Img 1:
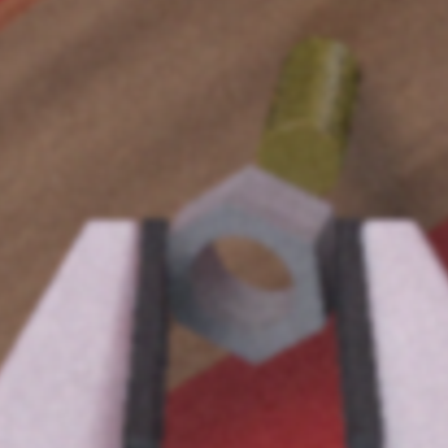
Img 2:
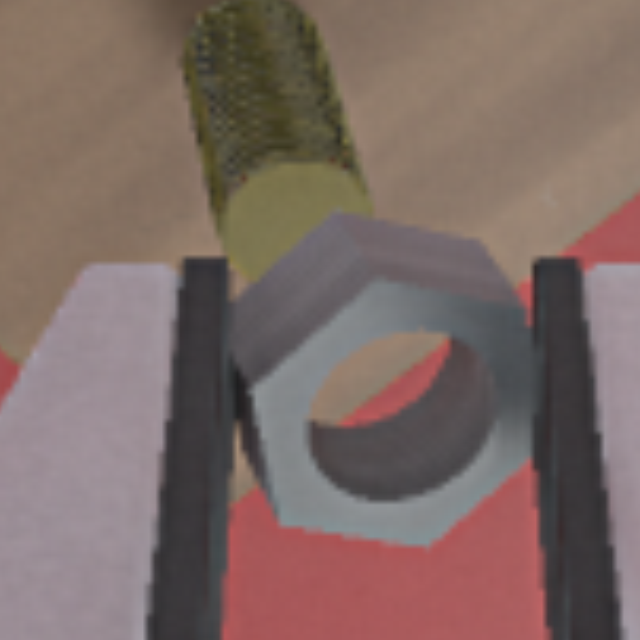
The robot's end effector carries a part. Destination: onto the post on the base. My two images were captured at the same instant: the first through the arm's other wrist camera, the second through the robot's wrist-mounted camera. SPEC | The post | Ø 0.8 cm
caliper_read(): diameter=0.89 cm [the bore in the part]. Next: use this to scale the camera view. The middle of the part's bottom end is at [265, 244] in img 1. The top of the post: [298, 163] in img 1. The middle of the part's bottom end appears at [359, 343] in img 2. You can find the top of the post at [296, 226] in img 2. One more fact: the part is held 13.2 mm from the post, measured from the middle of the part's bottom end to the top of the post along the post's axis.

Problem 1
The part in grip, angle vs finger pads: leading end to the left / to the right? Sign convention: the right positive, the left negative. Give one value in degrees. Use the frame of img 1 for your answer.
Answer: 17

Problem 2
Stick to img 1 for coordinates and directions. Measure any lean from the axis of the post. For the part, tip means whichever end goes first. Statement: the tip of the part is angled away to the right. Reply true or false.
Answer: true

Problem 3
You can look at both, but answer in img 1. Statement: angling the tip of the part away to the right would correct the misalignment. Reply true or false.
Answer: false

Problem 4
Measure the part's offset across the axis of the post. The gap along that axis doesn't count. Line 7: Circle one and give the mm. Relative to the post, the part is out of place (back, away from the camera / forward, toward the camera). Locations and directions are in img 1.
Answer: Back, away from the camera, 1.2 mm

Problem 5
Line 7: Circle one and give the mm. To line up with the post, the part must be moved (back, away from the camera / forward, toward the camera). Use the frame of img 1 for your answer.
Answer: Forward, toward the camera, 1.2 mm
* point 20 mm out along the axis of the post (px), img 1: [271, 277]
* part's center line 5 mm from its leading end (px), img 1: [248, 274]
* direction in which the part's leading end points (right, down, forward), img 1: [0.23, -0.55, 0.80]
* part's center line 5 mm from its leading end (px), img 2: [391, 397]
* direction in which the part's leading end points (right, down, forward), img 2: [-0.34, -0.55, 0.76]
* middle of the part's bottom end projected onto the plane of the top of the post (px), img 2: [322, 209]
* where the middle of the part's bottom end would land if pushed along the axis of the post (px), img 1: [284, 172]

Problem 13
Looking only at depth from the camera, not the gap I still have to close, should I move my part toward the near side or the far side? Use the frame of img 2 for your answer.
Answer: Toward the far side.

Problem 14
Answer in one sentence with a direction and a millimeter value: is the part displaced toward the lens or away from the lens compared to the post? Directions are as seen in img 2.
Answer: It is displaced 0.6 mm toward the lens.
